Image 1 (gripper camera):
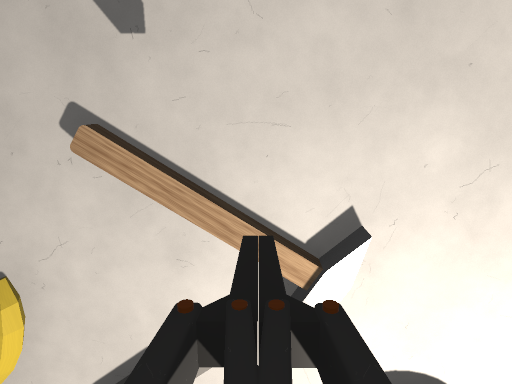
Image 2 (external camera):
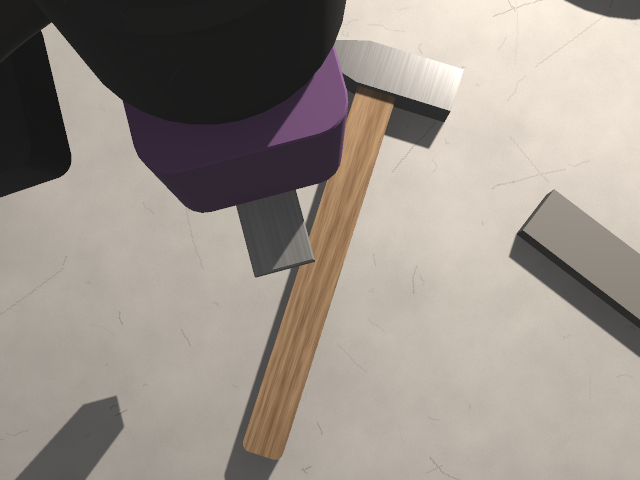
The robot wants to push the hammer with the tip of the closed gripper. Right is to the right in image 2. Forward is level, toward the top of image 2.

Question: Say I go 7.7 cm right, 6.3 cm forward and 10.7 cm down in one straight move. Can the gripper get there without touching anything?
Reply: No
